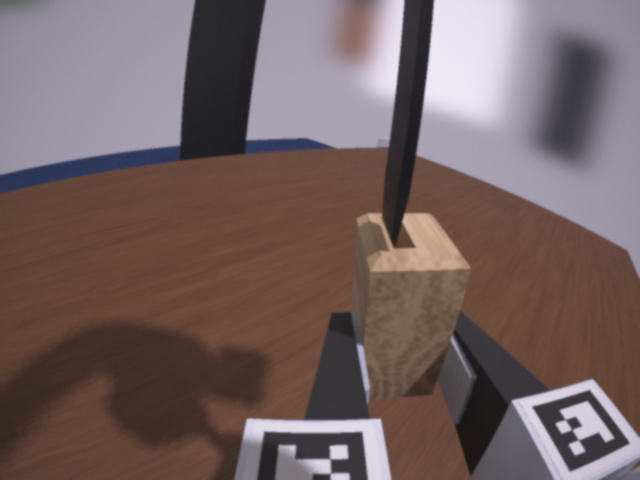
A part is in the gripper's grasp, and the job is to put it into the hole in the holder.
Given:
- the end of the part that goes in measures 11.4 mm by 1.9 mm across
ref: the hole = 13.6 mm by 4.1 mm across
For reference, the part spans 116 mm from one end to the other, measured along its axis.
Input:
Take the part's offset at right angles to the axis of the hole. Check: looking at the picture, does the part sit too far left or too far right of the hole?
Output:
Too far left

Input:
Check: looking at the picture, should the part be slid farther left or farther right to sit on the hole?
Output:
Farther right

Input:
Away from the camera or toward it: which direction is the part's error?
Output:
Toward the camera.

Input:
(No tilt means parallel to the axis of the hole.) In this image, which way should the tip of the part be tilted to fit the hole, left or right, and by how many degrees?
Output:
Right, 4 degrees

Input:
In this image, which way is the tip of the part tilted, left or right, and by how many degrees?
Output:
Left, 4 degrees

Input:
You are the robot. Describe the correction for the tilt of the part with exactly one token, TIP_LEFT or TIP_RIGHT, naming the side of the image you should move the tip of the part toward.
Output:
TIP_RIGHT
